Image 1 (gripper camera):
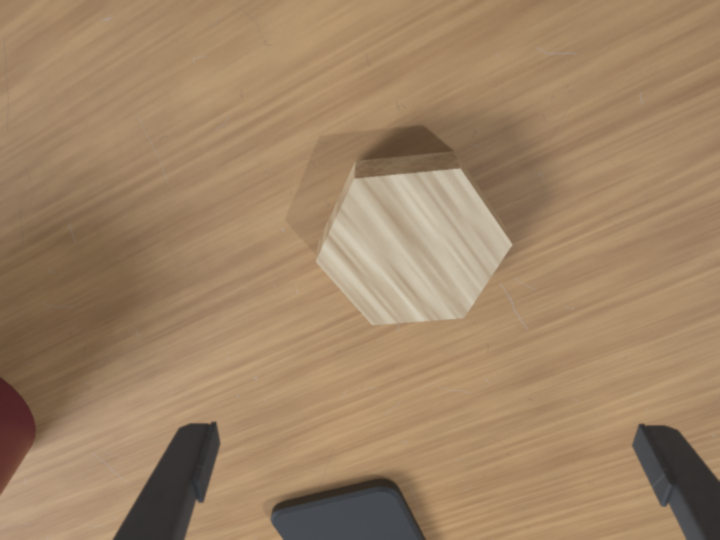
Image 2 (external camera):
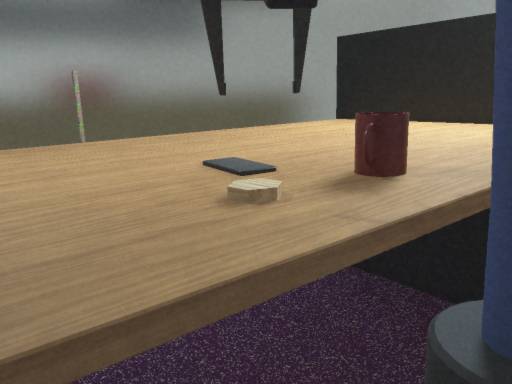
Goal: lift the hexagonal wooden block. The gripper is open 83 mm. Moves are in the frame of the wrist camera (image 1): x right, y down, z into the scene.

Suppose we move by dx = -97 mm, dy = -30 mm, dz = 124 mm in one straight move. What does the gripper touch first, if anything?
Nothing
